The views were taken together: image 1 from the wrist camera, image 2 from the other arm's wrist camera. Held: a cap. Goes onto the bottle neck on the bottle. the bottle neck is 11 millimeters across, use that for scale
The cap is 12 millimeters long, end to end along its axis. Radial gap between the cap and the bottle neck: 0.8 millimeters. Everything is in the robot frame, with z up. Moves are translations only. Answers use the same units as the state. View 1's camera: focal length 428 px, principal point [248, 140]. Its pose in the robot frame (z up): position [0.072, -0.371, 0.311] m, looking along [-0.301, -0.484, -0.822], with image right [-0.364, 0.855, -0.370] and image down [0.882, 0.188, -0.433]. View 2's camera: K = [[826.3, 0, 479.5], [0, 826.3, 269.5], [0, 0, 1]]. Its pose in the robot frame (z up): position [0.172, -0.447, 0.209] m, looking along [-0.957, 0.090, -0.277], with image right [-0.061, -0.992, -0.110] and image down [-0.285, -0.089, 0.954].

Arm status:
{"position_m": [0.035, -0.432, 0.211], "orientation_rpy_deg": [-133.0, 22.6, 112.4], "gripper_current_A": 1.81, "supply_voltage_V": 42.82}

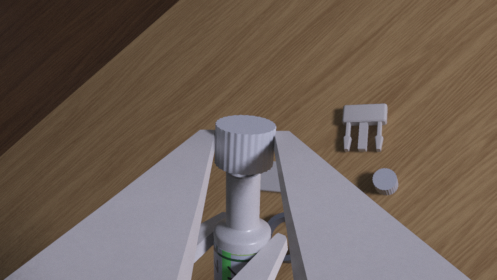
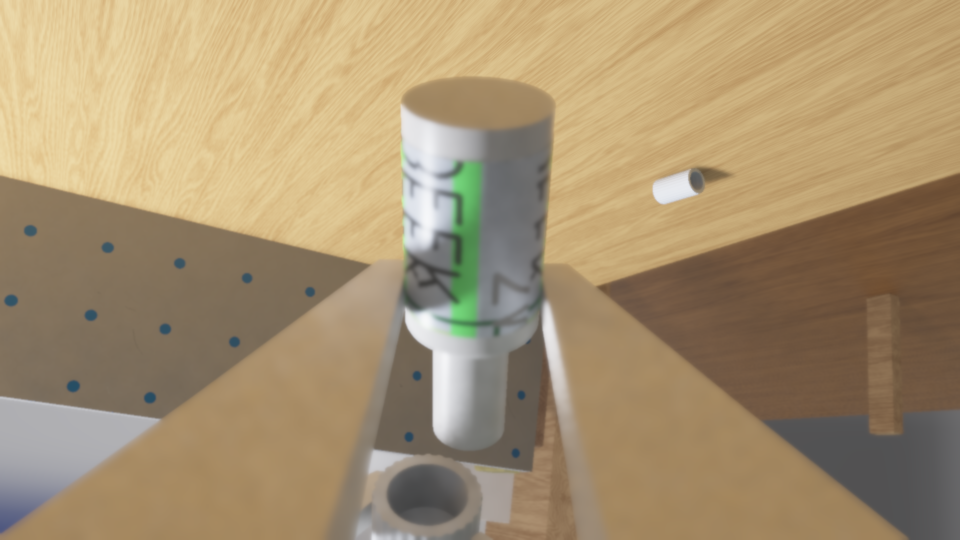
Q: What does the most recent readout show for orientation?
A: [-133.0, 22.6, 112.4]
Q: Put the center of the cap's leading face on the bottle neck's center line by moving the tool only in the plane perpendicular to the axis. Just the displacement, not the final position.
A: [-0.005, -0.005, -0.006]
